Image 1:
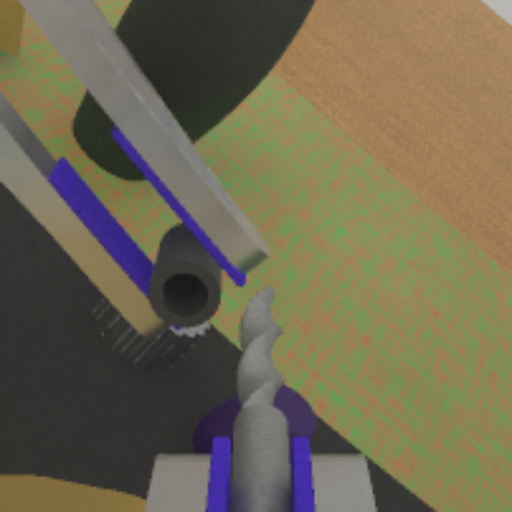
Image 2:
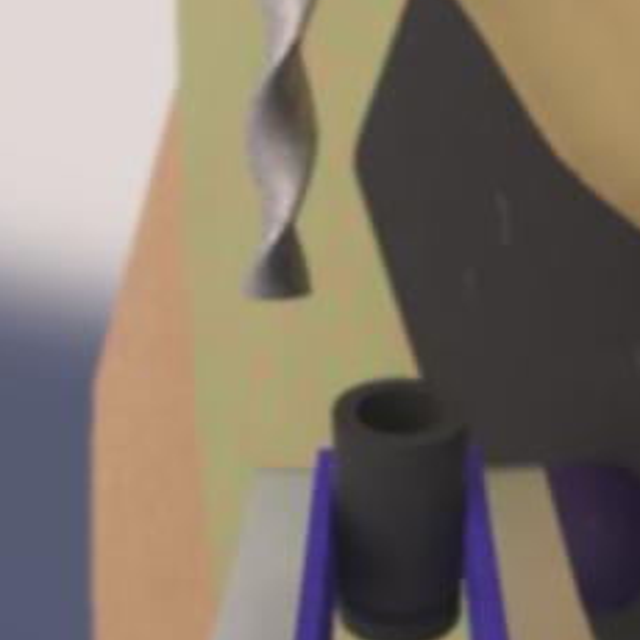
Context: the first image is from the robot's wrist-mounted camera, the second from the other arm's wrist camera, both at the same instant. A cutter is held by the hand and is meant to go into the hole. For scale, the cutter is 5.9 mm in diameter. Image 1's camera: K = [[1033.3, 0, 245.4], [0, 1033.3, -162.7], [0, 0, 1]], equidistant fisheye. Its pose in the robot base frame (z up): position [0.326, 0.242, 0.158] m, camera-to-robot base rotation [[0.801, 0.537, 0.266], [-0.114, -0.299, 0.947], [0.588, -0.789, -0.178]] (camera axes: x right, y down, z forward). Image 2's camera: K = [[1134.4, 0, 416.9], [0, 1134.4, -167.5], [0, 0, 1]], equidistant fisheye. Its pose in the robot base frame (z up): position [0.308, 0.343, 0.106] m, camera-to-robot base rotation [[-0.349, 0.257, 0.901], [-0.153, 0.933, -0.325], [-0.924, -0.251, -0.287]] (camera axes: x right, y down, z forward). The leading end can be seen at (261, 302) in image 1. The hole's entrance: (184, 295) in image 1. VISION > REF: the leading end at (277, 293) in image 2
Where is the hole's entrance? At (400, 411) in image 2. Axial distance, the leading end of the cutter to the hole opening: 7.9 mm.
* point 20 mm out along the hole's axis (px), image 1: (177, 345)
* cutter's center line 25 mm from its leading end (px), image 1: (261, 380)
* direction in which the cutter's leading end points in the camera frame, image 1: [0.01, 0.05, 1.00]
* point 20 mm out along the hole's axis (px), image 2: (401, 183)
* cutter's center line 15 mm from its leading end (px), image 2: (281, 121)
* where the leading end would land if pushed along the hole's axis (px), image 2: (279, 375)
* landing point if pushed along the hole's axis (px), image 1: (260, 284)

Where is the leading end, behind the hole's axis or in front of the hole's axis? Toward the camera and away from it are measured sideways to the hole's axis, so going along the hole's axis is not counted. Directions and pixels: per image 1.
in front

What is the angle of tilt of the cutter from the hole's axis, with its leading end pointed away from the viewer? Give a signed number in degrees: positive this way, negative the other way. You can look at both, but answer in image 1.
-2

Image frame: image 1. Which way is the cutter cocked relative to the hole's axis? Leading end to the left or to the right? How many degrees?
1 degree right

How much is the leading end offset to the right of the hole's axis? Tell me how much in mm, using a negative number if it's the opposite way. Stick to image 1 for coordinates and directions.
11.2

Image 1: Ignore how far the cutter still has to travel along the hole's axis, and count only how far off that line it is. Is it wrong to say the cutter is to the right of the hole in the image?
No

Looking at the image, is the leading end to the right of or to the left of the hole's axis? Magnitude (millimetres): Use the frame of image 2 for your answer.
9.8 mm left
